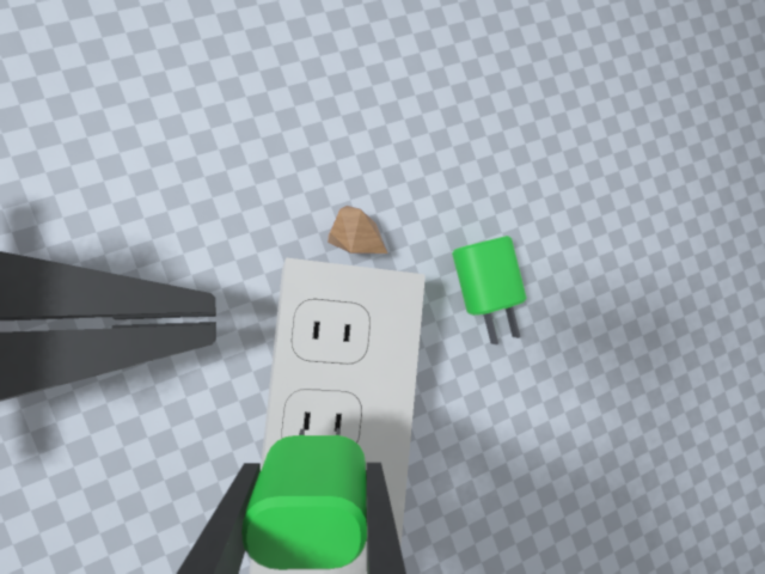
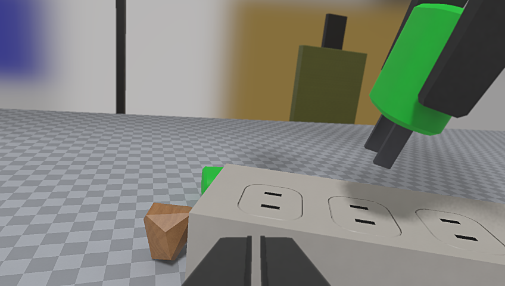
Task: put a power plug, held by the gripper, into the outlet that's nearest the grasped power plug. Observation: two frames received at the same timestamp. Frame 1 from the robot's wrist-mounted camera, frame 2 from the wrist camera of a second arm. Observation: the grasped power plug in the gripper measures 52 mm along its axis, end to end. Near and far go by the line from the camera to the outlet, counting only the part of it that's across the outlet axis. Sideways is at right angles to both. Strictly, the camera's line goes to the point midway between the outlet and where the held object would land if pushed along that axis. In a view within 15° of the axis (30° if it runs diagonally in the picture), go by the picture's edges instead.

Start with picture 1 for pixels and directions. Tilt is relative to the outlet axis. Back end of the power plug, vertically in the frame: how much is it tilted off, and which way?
13°, down

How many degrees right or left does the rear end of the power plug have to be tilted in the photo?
11° right.

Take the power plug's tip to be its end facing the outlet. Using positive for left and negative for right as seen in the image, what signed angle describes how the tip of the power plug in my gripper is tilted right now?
-11°

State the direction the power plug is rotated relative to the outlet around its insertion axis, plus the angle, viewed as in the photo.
counterclockwise, 6°

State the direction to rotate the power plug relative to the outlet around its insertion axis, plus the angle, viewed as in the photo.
clockwise, 6°

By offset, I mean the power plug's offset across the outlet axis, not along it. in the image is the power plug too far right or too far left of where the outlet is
too far left
